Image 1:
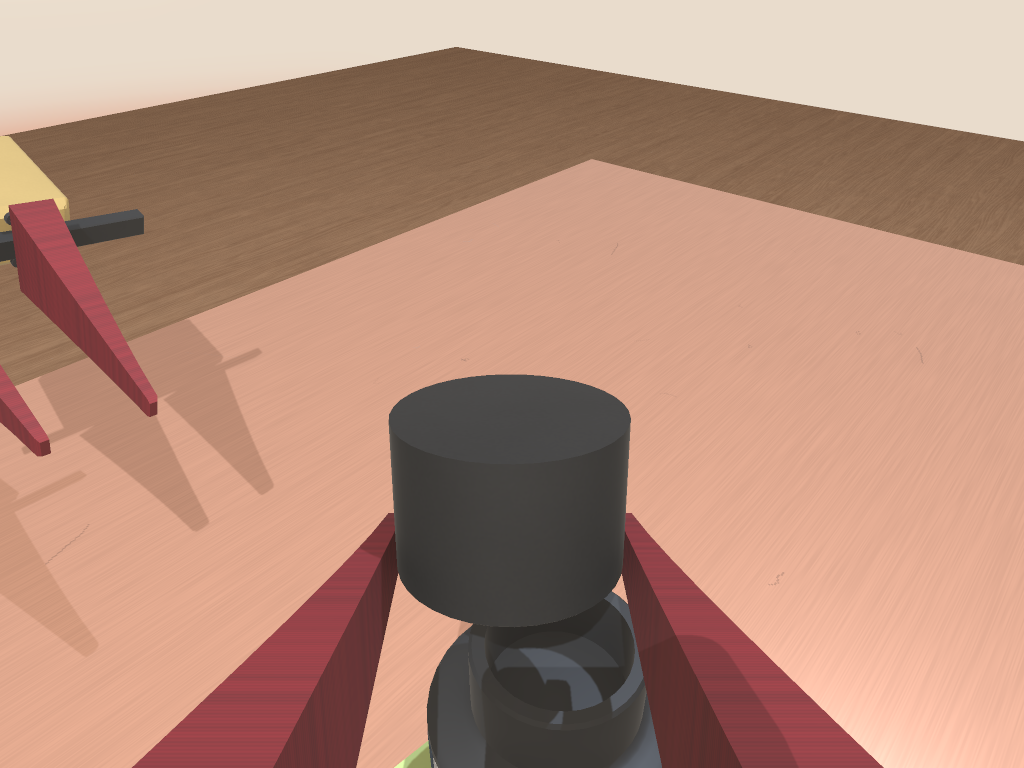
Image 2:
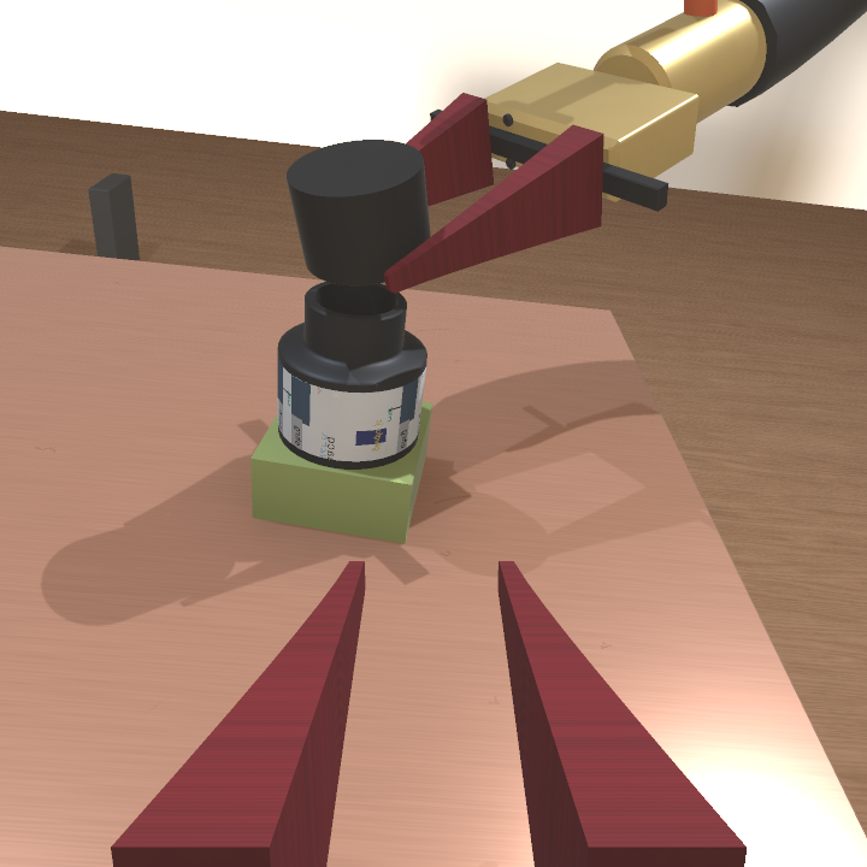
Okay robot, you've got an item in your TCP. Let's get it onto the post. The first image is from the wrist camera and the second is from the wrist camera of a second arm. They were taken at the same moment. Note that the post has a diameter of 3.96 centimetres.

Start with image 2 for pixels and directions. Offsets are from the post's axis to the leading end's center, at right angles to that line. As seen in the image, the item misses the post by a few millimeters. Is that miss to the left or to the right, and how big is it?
To the right, 3 mm
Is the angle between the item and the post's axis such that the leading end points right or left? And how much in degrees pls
11 degrees right
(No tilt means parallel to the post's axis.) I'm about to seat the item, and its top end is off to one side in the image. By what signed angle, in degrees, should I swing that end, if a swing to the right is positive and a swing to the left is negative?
11°
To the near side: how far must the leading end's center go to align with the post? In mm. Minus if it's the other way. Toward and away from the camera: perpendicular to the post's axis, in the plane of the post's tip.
-11
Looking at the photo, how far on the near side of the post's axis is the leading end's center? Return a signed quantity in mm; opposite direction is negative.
11
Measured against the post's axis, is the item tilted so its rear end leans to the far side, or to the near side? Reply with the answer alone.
near side
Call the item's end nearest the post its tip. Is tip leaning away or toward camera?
away
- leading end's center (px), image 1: x=510, y=557
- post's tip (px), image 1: x=559, y=642
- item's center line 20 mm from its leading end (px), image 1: x=509, y=468
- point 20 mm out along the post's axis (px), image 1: x=562, y=579
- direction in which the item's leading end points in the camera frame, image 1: [0.00, 0.94, 0.33]
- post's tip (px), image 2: x=356, y=298
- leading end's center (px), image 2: x=368, y=252
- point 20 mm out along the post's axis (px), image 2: x=359, y=247
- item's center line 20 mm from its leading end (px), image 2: x=360, y=199
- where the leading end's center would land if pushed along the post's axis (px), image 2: x=364, y=310
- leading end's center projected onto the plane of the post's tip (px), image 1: x=510, y=627
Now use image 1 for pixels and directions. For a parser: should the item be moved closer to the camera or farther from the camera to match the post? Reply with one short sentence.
It should be moved closer to the camera.
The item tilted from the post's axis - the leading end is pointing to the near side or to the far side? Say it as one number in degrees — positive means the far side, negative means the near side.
-14
